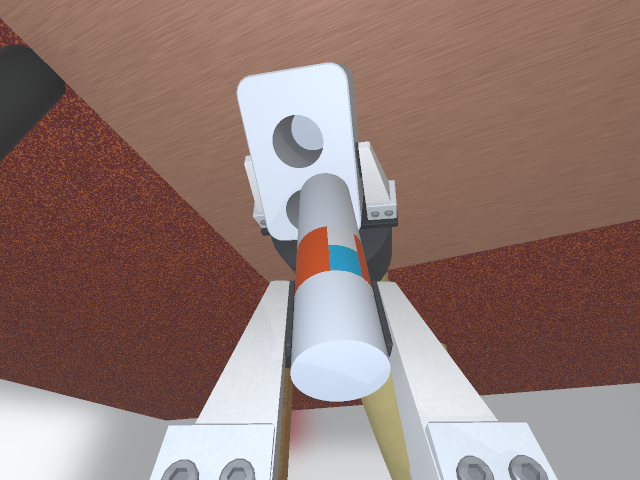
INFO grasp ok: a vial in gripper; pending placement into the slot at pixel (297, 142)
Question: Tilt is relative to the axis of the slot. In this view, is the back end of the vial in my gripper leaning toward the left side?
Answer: No
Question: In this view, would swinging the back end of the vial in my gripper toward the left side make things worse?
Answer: No
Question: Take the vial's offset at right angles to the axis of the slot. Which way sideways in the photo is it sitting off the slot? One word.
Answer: right
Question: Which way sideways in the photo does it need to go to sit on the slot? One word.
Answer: left
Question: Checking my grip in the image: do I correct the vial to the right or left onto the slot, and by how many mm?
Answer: Left, 14.1 mm
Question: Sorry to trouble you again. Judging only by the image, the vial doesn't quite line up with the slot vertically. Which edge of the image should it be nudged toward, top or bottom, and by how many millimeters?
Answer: Top, 20.3 mm
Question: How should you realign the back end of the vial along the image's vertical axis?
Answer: Tilt it up
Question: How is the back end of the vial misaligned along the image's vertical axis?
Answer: Tilted down
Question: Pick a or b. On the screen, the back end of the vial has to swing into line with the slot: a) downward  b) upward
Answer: b
